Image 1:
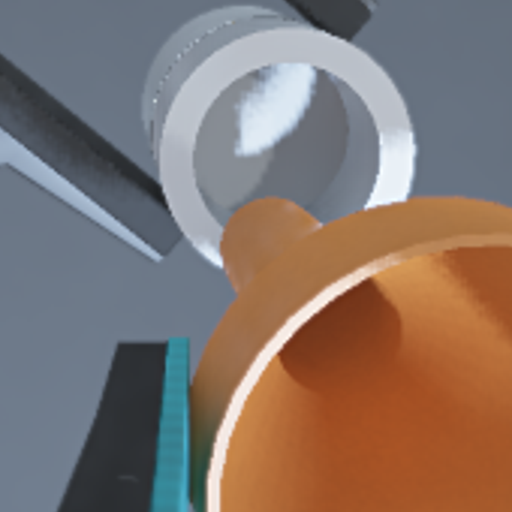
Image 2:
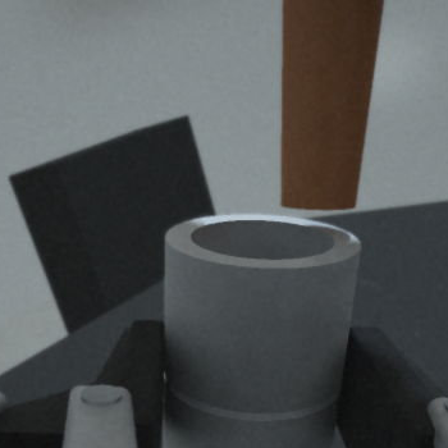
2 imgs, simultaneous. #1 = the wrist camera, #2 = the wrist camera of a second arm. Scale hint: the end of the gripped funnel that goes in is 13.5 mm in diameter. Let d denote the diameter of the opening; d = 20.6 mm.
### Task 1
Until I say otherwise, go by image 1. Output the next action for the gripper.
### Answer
Tilt the gripped funnel's back end 6.0° to the left and 4.1° toward the top of the picture, pivoting on its tip. Move the gripped funnel 9 mm toward the top of the picture. Then push it straight in.
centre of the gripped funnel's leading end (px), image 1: (268, 246)
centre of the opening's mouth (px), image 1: (287, 158)
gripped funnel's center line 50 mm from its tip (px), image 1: (414, 426)
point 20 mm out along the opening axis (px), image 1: (315, 190)
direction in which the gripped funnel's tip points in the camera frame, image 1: [-0.18, -0.34, 0.92]
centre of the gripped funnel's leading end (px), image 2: (317, 206)
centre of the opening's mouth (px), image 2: (261, 237)
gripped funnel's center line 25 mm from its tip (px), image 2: (331, 16)
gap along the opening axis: 4 mm
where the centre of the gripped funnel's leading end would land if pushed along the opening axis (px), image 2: (314, 232)
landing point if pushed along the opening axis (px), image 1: (264, 238)
